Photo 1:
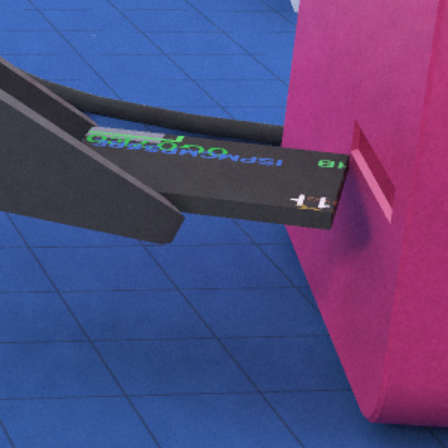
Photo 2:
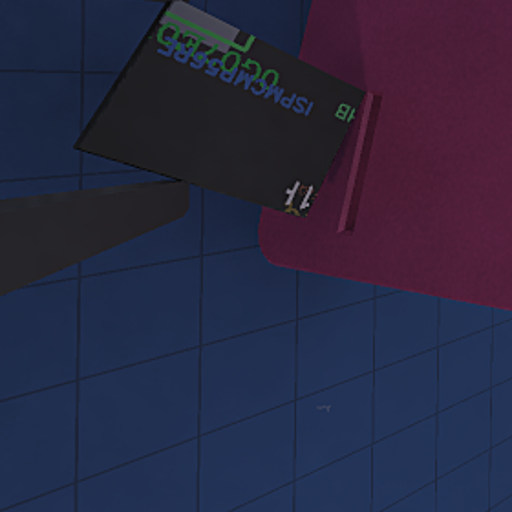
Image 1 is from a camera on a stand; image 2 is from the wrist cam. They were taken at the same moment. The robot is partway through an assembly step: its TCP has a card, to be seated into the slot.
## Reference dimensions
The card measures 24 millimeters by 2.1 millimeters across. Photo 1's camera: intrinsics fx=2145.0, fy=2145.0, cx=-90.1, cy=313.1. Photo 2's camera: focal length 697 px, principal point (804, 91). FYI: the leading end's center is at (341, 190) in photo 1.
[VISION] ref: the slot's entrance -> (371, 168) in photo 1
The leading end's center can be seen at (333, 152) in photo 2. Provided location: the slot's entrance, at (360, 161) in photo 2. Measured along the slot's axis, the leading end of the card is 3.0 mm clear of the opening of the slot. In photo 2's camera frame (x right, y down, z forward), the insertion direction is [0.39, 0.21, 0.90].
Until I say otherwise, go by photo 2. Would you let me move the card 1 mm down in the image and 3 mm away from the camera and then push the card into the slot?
No. That move goes the wrong way. Swing the card's rear end 14° down in the image, pivoting on its leading end. Move the card 1 mm down in the image and 3 mm towards the camera. Then push it straight in.
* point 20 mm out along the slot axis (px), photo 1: (199, 158)
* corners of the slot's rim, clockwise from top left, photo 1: (355, 125), (393, 192), (389, 216), (352, 148)
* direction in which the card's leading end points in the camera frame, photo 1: [0.96, 0.13, -0.23]
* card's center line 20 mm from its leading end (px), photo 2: (215, 105)
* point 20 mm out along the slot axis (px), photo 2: (236, 146)
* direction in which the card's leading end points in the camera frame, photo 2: [0.37, 0.44, 0.82]
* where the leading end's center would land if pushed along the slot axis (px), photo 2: (350, 154)
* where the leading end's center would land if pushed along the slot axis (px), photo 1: (366, 192)
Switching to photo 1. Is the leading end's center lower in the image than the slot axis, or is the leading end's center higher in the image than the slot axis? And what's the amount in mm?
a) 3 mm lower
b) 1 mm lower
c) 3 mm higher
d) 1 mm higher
a
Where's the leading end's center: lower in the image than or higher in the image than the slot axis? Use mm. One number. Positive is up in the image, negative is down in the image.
-3
